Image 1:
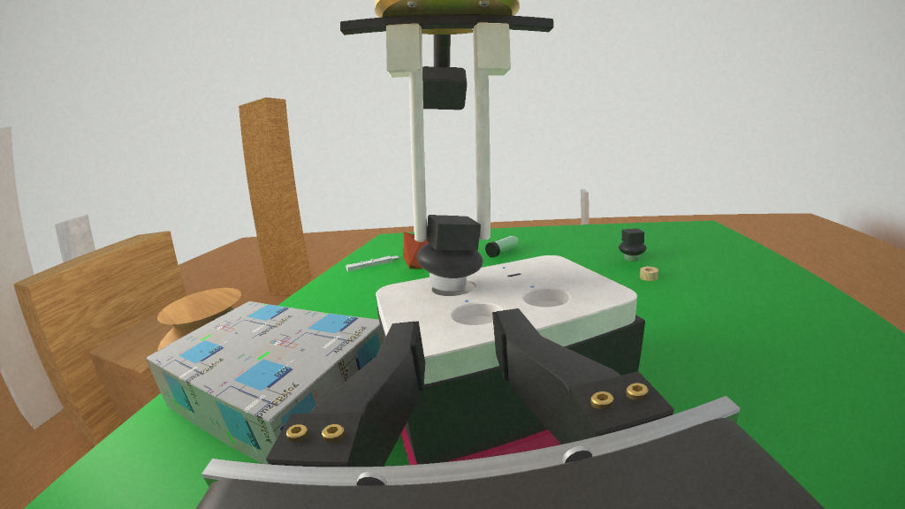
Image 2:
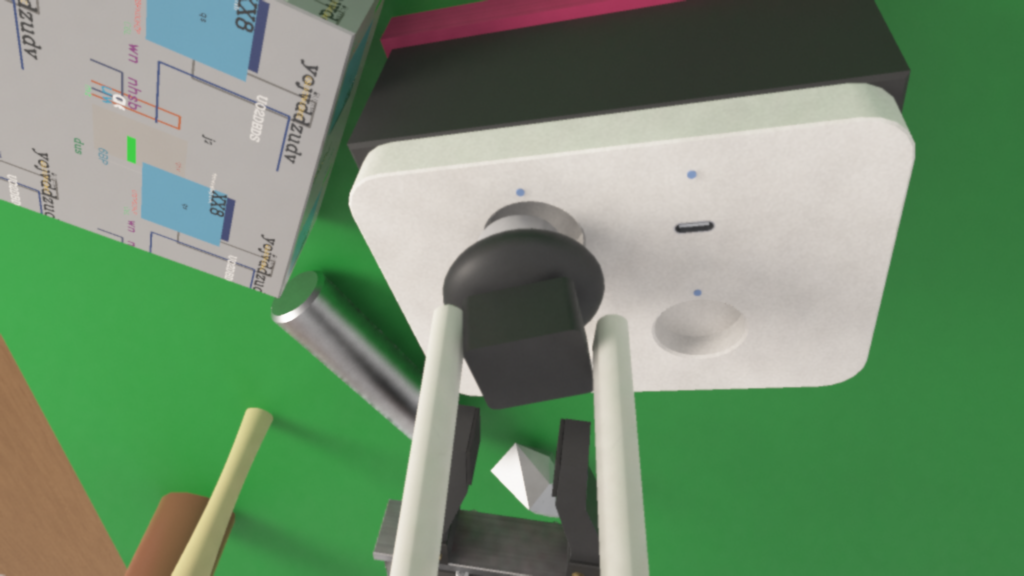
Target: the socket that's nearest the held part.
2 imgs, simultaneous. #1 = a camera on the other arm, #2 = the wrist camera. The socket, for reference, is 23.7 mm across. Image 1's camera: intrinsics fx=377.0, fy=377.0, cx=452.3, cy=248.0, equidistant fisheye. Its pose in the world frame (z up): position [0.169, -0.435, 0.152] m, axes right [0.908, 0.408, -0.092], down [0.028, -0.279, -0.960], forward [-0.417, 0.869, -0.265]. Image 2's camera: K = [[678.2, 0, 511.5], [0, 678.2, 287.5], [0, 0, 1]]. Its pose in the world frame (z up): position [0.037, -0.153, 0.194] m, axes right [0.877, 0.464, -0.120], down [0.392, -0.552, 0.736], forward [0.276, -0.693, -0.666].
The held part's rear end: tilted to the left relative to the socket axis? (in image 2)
No
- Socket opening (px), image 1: [453, 287]
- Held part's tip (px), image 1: [447, 284]
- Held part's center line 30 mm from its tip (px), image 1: [452, 232]
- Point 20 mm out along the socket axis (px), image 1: [450, 253]
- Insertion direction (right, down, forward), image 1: [0.09, 0.96, 0.26]
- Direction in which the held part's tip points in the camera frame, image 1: [-0.10, 0.96, 0.26]
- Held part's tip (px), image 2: [518, 245]
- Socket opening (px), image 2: [534, 240]
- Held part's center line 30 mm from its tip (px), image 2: [529, 345]
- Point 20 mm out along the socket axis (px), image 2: [525, 302]
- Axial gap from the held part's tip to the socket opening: 2 mm
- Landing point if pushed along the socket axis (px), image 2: [519, 239]
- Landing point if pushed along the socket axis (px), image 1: [447, 287]
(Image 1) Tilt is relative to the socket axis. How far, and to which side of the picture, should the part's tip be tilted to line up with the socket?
11° to the right
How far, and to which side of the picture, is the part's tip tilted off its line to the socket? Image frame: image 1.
11° to the left
